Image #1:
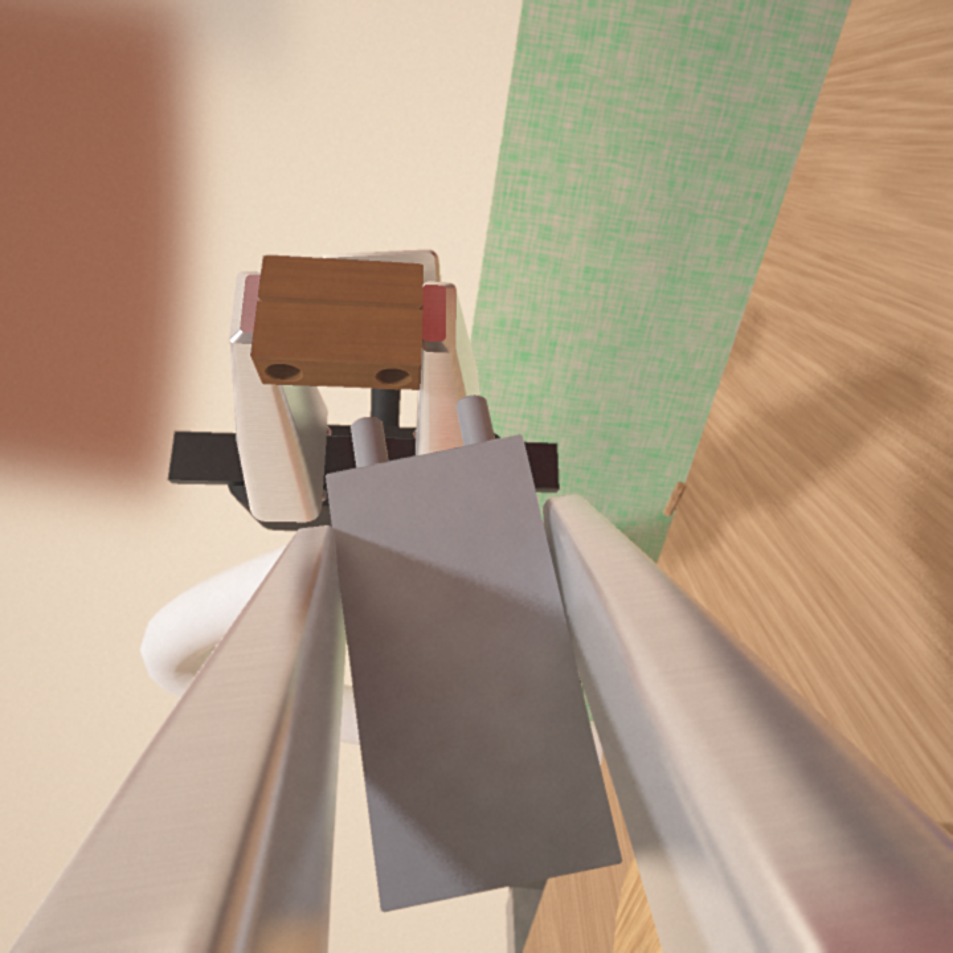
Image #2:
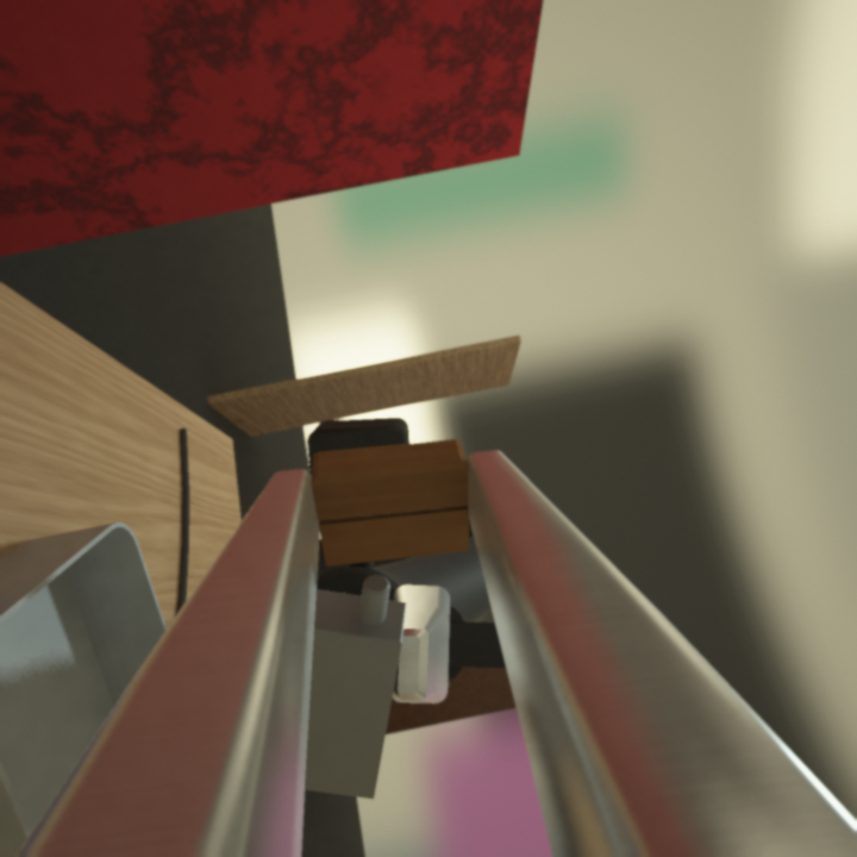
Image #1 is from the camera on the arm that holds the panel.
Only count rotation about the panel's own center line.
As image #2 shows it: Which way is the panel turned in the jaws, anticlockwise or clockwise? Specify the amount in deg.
4.9° clockwise

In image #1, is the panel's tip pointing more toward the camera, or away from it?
Away

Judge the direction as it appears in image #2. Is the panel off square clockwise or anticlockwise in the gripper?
Clockwise

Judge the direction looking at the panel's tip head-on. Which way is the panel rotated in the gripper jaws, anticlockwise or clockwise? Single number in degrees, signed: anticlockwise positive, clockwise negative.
-4.9

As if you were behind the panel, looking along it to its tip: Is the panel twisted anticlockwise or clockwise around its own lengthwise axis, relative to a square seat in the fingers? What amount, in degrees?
4.9° anticlockwise
